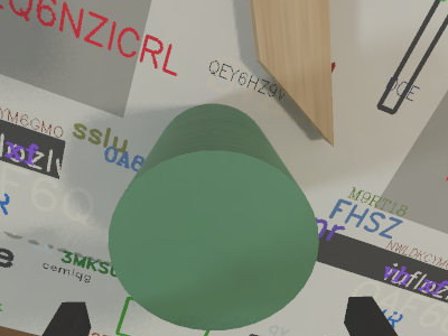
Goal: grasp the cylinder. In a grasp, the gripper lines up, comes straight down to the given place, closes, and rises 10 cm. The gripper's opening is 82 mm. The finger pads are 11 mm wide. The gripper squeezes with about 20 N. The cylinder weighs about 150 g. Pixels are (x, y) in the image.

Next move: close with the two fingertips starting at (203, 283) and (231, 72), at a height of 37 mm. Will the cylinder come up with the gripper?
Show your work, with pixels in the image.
Way in: clear.
The fingers overlap it by 40 mm from their tips.
Width at the pads: 52 mm
Once gripped, the pads press on it head-on.
Weight: about 150 g
Center of mass: (213, 194), 1 mm horizontally from the middle of where it's gripped
The pads can hold that.
Answer: Yes.
